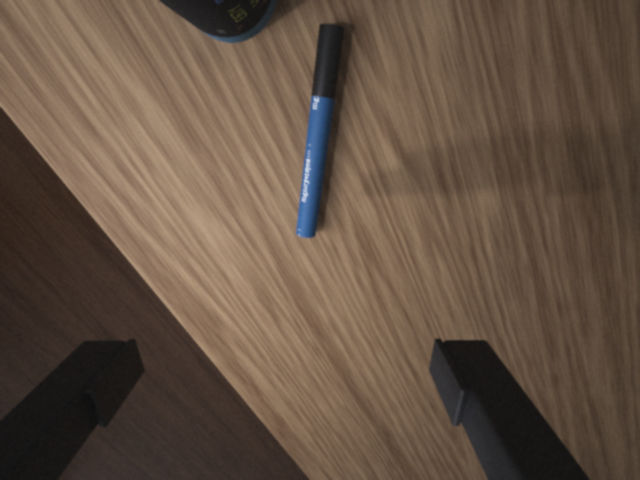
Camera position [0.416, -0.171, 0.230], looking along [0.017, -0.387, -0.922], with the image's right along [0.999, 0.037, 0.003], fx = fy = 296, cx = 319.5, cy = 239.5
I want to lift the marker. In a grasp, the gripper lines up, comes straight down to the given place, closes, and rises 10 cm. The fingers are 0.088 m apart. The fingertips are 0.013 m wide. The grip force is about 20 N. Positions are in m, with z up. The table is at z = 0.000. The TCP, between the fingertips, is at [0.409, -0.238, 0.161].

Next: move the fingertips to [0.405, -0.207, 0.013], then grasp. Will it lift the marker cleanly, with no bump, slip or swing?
No.
